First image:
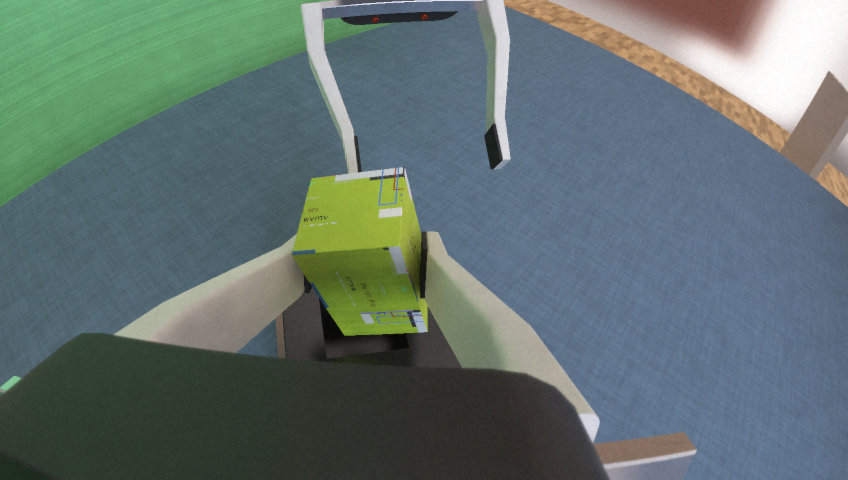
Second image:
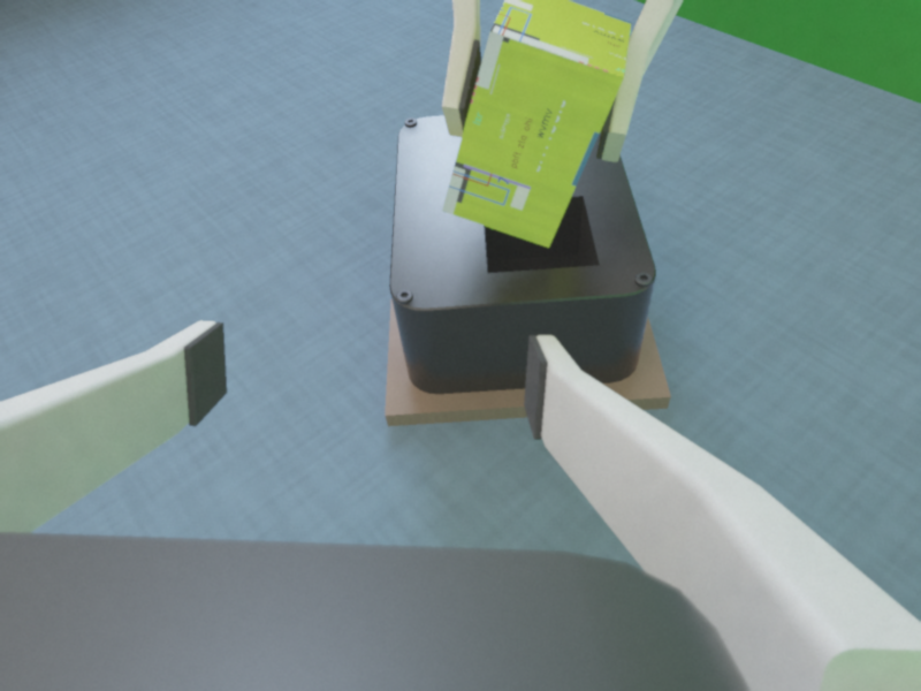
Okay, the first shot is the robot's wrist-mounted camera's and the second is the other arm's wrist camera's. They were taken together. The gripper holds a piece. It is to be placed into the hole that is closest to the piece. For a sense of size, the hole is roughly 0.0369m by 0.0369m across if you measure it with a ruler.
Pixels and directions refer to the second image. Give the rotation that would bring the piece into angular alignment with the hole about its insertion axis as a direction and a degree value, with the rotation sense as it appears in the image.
anticlockwise 15 deg

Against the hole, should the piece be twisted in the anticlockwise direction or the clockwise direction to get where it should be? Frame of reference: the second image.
anticlockwise

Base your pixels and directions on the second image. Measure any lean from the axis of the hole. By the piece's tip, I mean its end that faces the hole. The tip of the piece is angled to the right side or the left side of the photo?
It is angled to the left side.

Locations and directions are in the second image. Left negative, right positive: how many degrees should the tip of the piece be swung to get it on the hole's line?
17°

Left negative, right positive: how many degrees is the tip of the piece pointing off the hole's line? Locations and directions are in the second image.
-17°

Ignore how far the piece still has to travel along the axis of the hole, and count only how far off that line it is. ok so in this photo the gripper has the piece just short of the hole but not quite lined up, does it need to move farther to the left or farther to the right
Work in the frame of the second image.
farther to the right
